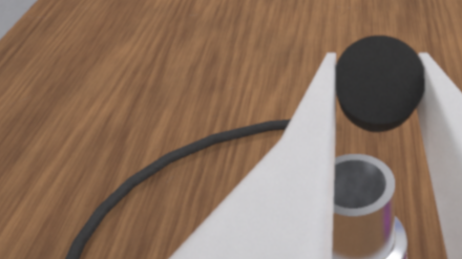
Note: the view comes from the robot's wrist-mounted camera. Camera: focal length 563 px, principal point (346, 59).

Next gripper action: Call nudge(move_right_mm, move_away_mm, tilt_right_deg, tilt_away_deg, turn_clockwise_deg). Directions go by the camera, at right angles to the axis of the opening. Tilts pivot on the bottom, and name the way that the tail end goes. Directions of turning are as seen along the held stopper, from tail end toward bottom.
nudge(-7.8, 6.7, -2, 36, 0)
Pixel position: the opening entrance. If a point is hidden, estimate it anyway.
(353, 183)
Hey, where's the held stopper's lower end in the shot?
(375, 105)
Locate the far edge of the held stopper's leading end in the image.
(374, 78)
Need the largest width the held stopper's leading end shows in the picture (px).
56 px
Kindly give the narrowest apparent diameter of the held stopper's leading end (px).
54 px
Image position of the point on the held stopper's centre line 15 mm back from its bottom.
(377, 91)
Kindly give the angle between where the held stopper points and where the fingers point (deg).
42°
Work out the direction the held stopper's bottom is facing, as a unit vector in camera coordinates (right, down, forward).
[0.01, 0.32, 0.95]
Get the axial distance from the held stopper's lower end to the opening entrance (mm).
41.0 mm
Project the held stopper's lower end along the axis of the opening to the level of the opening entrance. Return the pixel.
(376, 197)
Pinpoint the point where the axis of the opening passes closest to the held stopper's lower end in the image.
(349, 92)
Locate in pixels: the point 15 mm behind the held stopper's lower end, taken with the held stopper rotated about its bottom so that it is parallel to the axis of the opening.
(374, 64)
